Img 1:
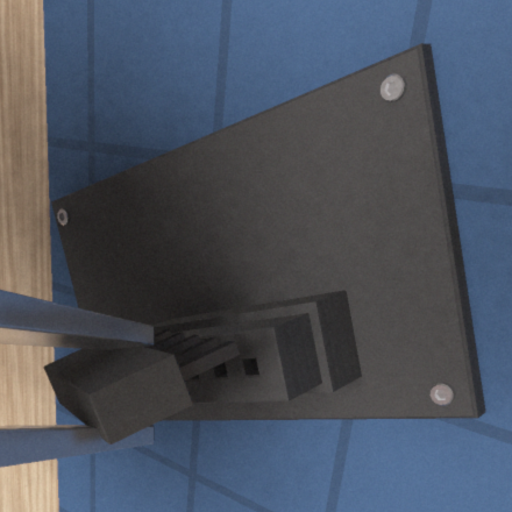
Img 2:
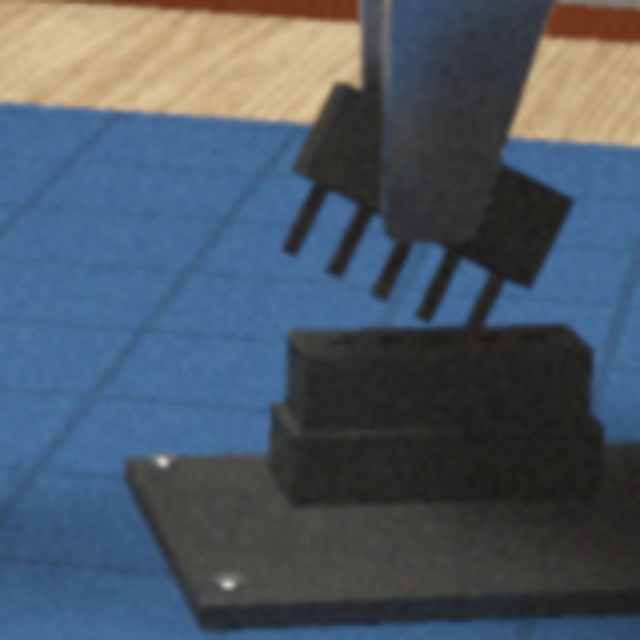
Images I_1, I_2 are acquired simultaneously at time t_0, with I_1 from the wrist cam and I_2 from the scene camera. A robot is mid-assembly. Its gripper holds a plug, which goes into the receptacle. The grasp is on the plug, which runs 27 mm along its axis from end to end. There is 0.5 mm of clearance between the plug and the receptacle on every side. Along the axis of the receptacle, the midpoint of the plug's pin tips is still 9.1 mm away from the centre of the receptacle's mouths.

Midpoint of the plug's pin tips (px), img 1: (198, 340)
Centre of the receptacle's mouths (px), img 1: (190, 372)
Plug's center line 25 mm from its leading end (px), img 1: (82, 395)
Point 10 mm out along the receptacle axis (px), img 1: (159, 385)
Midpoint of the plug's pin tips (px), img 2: (377, 298)
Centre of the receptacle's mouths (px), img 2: (440, 338)
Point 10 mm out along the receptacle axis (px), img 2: (443, 277)
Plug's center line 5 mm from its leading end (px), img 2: (391, 269)
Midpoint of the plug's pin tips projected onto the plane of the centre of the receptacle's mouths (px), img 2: (375, 354)
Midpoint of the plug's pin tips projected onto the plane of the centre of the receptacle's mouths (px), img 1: (227, 329)
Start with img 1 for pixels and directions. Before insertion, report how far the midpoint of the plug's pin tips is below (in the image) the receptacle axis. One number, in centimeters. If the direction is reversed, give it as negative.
-0.5
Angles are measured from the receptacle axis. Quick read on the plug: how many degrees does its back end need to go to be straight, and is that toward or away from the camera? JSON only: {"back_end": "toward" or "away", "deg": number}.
{"back_end": "toward", "deg": 28.4}
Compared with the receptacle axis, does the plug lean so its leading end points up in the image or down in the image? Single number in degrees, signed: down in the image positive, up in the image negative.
-3.5
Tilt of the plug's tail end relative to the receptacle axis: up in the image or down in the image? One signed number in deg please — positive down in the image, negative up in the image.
3.5
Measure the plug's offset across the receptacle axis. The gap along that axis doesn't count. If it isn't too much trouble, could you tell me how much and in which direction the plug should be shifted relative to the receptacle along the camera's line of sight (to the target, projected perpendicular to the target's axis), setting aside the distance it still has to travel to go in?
14 mm away from the camera
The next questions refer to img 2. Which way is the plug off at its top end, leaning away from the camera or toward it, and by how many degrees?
Away from the camera, 16.7°
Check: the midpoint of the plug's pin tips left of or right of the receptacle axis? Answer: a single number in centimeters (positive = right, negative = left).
-1.0
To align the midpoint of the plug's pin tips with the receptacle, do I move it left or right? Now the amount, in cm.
Right, 1.0 cm
